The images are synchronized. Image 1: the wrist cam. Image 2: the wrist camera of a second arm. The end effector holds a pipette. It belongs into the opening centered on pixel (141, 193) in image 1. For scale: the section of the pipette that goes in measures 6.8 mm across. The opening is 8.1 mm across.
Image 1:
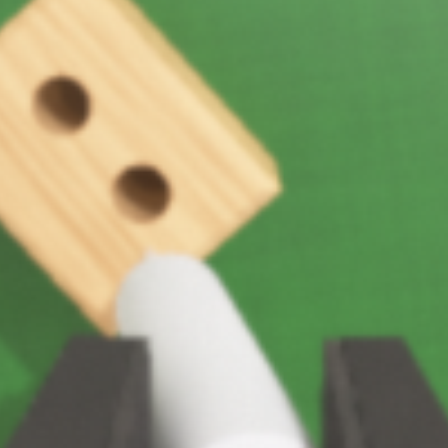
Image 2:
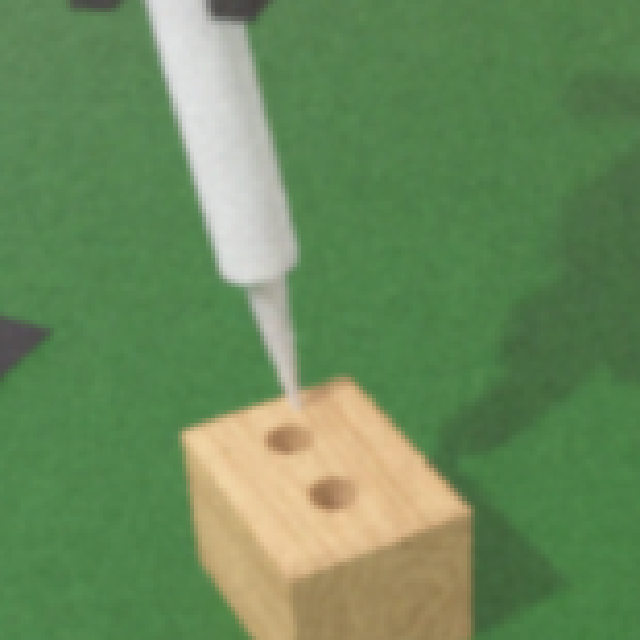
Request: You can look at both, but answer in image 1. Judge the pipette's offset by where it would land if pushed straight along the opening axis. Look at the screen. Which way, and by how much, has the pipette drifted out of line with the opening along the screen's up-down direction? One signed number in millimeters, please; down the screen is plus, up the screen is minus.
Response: +8 mm
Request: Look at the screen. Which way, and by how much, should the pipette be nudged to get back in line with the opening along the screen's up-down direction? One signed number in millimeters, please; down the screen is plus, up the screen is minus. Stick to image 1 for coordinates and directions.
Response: -8 mm
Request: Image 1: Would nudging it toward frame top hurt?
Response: No
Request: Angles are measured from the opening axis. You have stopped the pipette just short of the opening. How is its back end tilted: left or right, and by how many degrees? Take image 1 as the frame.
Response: Right, 8.7°
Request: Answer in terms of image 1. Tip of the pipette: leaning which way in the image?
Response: Left
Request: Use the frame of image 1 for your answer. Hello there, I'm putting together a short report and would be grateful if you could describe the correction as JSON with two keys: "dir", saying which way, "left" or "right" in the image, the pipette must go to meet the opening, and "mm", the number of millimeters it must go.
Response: {"dir": "left", "mm": 1}
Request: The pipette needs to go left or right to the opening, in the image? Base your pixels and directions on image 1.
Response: Left
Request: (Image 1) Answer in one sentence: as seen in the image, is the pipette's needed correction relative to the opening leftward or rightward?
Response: Its needed correction is leftward.
